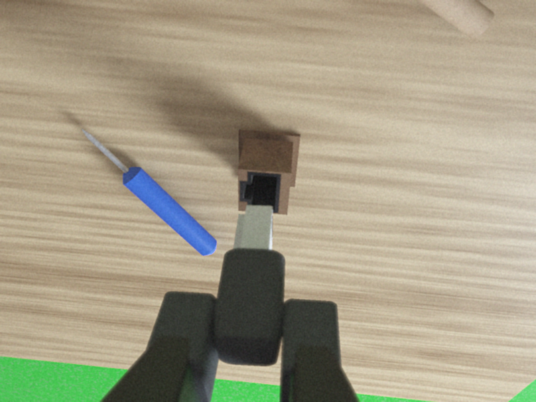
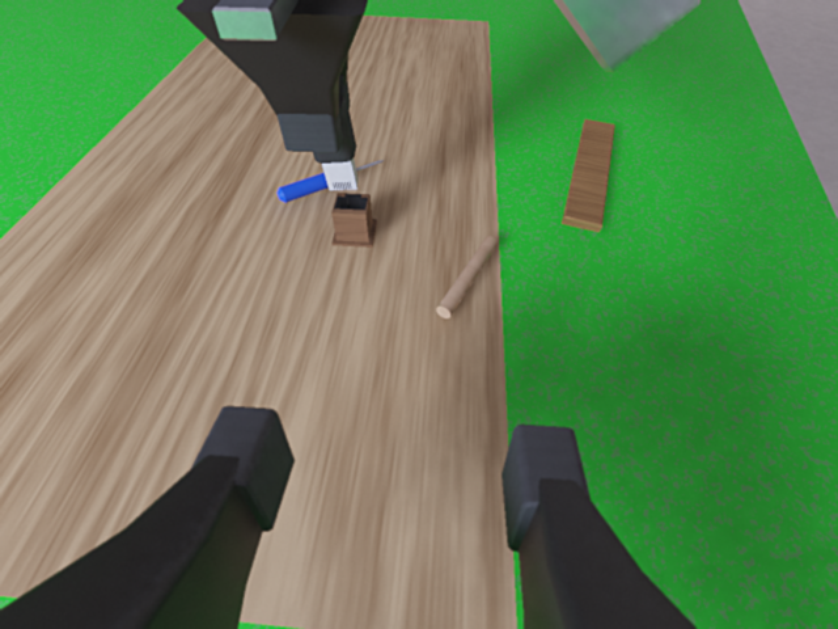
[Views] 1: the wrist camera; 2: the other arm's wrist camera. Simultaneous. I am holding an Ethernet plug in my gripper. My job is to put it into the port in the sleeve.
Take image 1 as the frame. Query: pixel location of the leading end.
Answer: [259, 220]
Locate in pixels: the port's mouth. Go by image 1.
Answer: [263, 193]
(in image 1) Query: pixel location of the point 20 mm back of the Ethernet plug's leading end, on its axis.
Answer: [253, 286]
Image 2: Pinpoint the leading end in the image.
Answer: [344, 185]
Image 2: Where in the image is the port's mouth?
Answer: [351, 203]
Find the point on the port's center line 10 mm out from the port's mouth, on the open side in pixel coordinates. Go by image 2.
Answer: [348, 183]
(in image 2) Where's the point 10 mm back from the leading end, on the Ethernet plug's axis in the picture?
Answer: [339, 164]
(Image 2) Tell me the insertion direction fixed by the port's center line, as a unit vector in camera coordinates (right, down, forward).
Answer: [-0.02, 0.61, 0.79]
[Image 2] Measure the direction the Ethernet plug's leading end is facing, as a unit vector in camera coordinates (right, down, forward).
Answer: [0.07, 0.59, 0.80]
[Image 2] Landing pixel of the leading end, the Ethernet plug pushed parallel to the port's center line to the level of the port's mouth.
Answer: [347, 202]
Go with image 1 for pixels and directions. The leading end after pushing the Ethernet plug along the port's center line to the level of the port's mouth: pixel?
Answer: [263, 198]
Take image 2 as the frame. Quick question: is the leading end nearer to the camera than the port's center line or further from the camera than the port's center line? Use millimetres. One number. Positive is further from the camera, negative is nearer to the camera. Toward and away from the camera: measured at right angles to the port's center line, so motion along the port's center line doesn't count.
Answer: 1
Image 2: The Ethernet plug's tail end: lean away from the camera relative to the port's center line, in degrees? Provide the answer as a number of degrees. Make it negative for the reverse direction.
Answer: -0.2
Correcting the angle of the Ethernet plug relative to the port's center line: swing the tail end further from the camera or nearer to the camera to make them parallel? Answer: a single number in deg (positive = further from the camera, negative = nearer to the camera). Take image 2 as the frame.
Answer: 0.2
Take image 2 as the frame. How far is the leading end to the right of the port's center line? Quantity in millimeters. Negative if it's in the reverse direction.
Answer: -2
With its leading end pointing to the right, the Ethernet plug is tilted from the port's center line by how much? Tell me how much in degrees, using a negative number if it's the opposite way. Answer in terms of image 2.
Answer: 5.1
